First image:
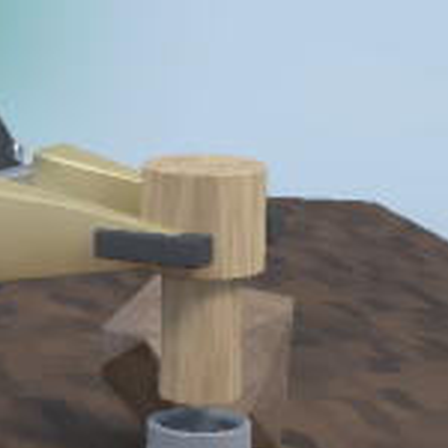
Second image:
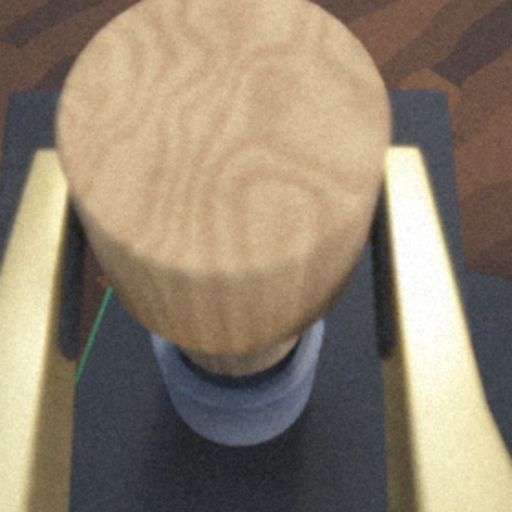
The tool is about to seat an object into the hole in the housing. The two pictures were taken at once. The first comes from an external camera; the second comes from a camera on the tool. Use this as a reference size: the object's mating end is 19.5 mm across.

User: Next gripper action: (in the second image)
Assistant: It's lined up and straight, so slide it straight in.
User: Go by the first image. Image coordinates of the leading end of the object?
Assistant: (199, 394)
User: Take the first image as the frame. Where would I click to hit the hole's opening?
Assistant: (199, 420)
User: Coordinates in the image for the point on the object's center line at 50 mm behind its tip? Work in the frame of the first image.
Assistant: (203, 191)
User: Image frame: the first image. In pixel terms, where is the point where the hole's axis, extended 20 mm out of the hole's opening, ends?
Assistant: (201, 341)
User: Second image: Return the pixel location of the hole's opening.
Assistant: (236, 320)
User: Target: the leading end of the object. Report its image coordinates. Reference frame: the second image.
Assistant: (236, 306)
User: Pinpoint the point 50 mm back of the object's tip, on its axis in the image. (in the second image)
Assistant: (225, 149)
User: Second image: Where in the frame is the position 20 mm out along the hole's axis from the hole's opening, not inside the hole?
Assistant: (234, 274)
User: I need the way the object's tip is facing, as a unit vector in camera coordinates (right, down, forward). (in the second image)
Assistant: [0.00, 0.44, 0.90]
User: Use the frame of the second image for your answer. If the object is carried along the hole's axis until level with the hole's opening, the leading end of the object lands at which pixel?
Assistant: (237, 320)
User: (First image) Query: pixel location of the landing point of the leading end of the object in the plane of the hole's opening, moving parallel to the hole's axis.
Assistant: (199, 420)
